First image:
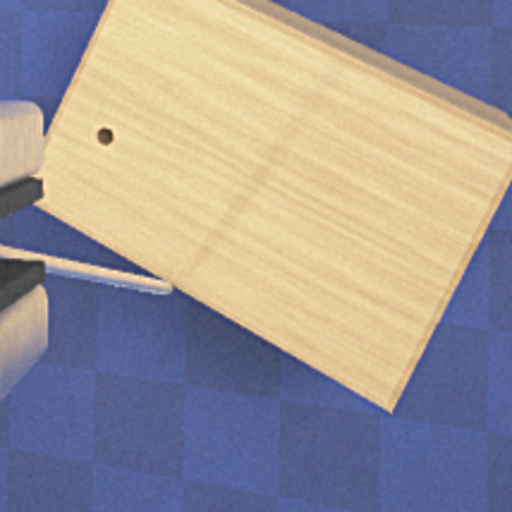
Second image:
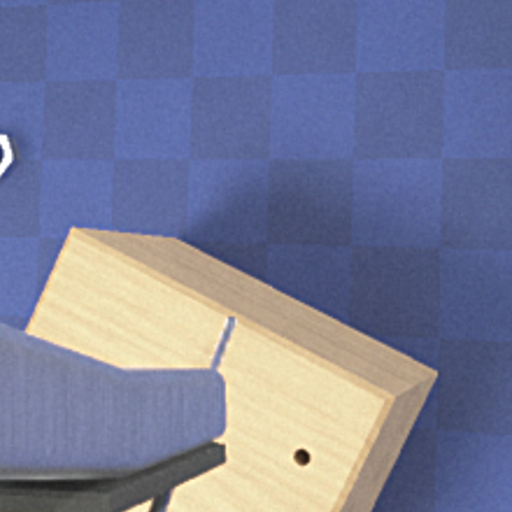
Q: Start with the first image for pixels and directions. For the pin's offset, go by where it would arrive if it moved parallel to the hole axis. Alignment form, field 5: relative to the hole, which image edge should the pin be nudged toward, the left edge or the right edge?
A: Left edge
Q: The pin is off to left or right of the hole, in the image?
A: Right
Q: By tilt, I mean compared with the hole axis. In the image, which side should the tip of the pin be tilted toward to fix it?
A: Left
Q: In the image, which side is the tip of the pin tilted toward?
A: Right
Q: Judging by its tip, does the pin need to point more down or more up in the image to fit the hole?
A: up
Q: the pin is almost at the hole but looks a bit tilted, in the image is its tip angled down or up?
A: its tip is angled down.
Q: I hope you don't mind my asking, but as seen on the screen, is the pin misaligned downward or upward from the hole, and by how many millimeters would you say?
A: Downward, 22.9 mm
